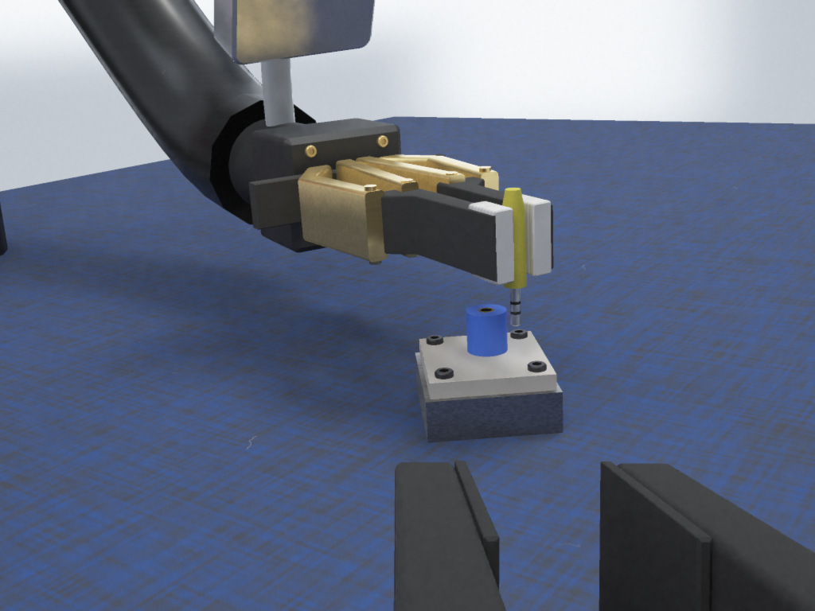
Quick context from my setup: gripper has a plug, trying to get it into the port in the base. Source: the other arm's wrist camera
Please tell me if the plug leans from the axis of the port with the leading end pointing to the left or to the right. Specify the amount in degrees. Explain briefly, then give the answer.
Leading end at [515, 325]
30 mm back along its center line: [513, 238]
If it were straight, that would be at [513, 237]
The difference has a component of 0.0 px to the right
At about 3.08 px/mm, that's 0.0 / 3.08 = 0.0 mm
Its top leans asin(0.0 / 30) = 0° that way
=> 0 degrees

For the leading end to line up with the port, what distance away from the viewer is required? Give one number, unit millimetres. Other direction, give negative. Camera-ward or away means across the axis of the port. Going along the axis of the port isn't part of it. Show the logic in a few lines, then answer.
Leading end at [515, 325], port at [486, 310]
Gap along the axis ≈ 0.2 mm
Pushed straight in, it lands at [515, 325]
Its miss has a component of 16.2 px toward the viewer
Scale that way ≈ 0.88 px/mm
Offset = 16.2 / 0.88 = 18.4 mm
=> 18.4

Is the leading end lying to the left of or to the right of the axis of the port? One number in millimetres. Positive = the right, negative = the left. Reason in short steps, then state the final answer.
Leading end at [515, 325], port at [486, 310]
Gap along the axis ≈ 0.2 mm
Pushed straight in, it lands at [515, 325]
Its miss has a component of 29.2 px to the right
Scale that way ≈ 2.9 px/mm
Offset = 29.2 / 2.9 = 10.1 mm
=> 10.1

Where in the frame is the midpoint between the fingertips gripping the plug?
[524, 243]

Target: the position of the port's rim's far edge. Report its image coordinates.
[486, 308]

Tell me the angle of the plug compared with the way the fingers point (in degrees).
90
